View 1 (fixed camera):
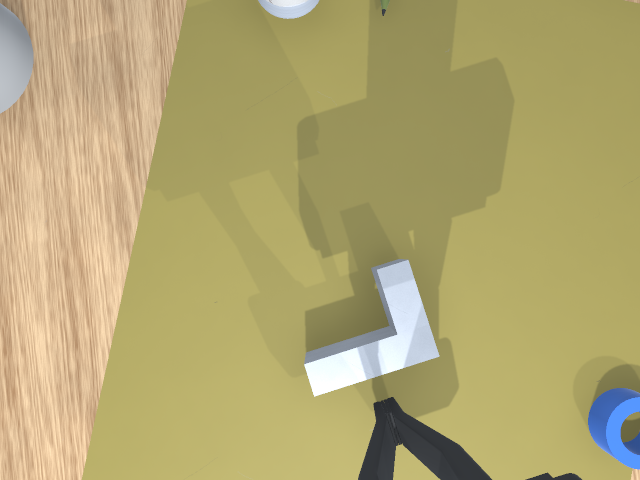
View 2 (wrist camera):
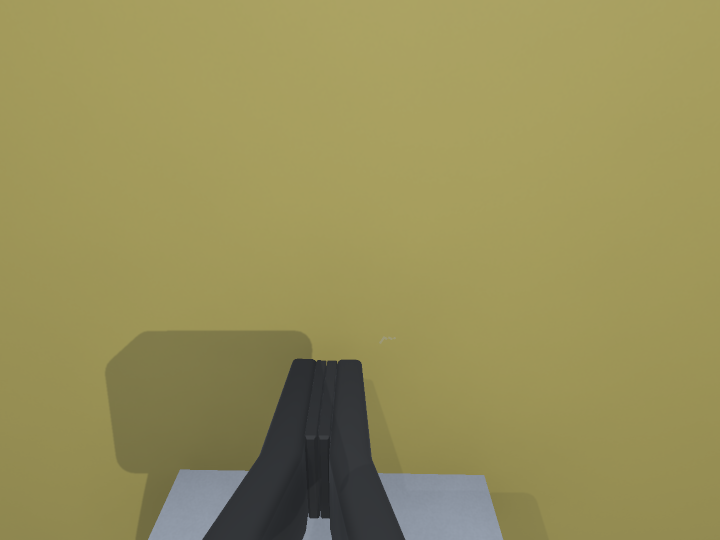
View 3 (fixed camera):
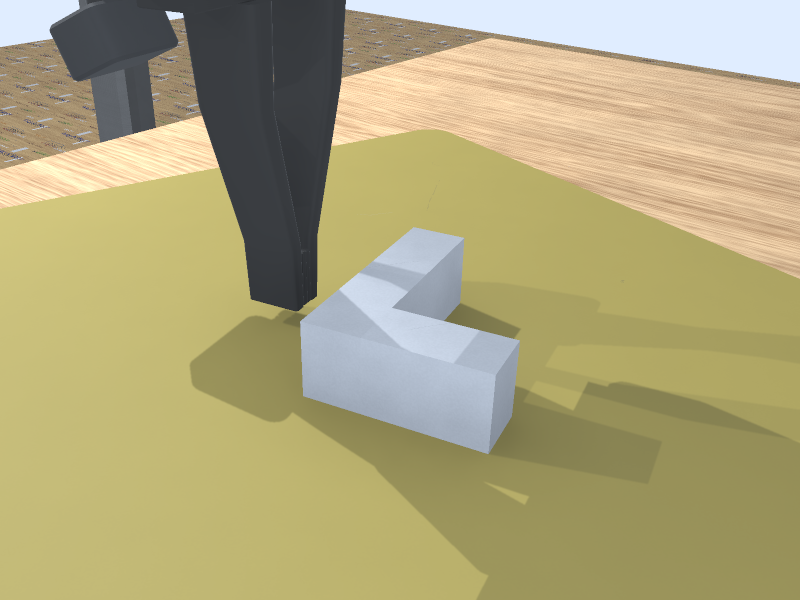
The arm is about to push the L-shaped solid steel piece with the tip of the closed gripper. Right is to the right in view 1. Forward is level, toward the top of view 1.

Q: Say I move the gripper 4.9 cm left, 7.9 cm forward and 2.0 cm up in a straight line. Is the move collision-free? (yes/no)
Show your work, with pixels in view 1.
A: Path of the gripper's tip: [387, 414] to [323, 314]
Height above the table: 0.9 cm to 2.9 cm
After 2.8 cm, a finger hits the L-shaped solid steel piece at [360, 373].
Answer: no
